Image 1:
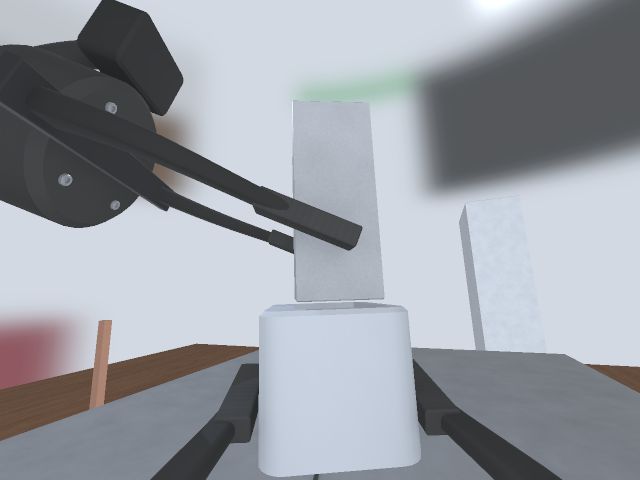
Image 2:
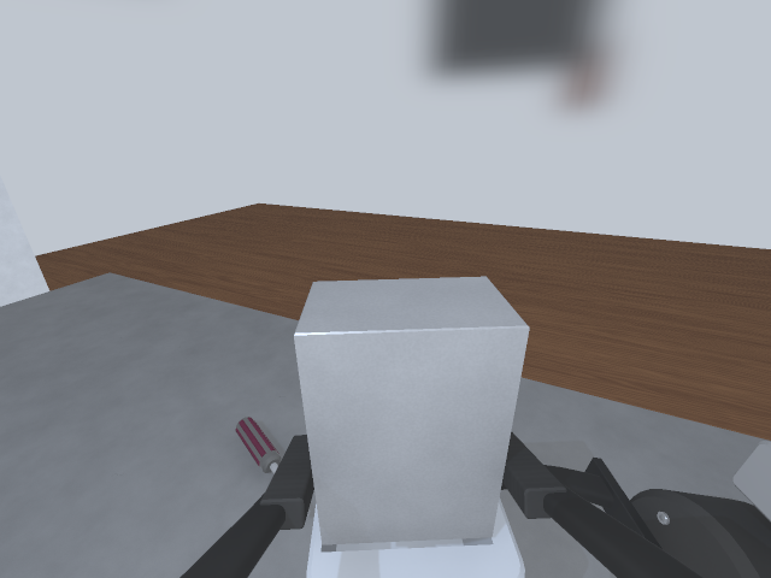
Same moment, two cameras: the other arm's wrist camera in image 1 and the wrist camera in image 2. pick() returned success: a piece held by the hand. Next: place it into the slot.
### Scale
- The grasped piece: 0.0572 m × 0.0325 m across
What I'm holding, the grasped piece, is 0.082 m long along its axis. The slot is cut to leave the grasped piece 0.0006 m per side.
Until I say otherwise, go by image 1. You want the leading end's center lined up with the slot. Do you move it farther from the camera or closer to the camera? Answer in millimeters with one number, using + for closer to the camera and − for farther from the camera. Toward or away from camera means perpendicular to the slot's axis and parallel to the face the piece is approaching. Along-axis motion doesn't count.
0
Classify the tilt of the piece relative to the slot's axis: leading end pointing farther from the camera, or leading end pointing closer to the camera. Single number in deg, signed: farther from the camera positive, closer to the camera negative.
0
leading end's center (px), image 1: x=330, y=299
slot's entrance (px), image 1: x=330, y=304
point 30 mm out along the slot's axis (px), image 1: x=328, y=240
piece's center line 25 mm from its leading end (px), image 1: x=328, y=245
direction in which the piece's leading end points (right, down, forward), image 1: [0.03, 0.98, -0.20]
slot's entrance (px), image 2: x=402, y=499
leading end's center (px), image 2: x=402, y=495
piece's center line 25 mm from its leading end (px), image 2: x=403, y=447
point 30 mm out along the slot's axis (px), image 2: x=403, y=442
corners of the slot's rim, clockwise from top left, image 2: x=330, y=464, x=466, y=458, x=493, y=544, x=320, y=552
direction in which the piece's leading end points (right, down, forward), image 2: [0.02, 0.92, 0.40]
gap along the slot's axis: 3 mm
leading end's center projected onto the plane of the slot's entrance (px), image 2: x=402, y=499
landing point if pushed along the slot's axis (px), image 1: x=330, y=304
